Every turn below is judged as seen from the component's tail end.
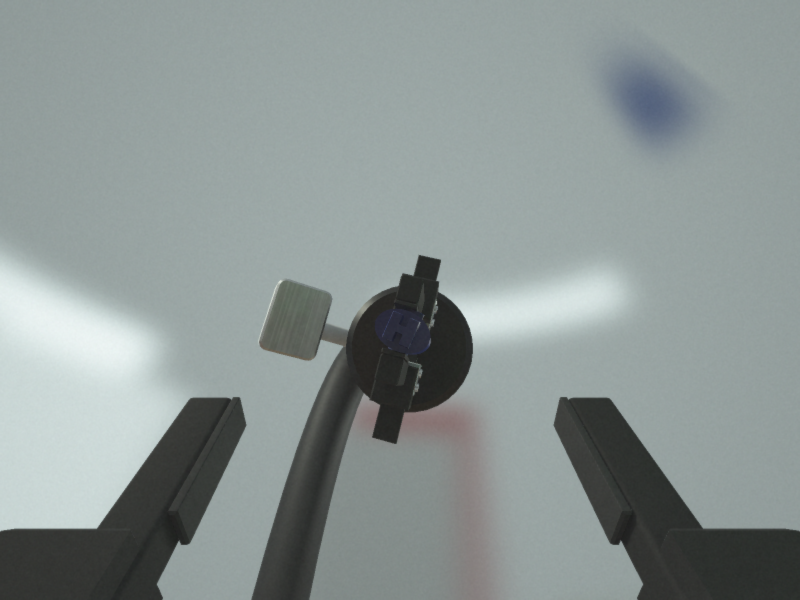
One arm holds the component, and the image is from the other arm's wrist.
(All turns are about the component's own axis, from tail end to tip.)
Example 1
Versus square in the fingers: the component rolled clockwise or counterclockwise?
counterclockwise
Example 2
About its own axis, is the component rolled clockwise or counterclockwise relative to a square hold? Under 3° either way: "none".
counterclockwise
